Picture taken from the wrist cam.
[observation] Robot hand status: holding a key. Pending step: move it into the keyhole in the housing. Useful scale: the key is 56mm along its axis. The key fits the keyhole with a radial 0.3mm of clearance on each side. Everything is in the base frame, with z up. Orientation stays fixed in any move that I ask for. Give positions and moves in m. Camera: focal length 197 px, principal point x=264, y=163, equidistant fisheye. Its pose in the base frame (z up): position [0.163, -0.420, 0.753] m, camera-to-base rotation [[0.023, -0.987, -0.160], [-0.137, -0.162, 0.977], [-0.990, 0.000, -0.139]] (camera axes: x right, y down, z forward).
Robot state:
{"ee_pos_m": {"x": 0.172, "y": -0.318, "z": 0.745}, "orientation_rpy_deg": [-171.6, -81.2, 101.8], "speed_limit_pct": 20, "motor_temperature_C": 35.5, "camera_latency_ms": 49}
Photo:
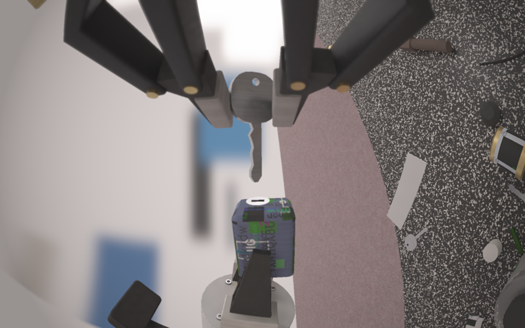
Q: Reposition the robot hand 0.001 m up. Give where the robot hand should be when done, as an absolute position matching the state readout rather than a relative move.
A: {"x": 0.172, "y": -0.318, "z": 0.746}
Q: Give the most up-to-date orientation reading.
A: [-171.6, -81.2, 101.8]
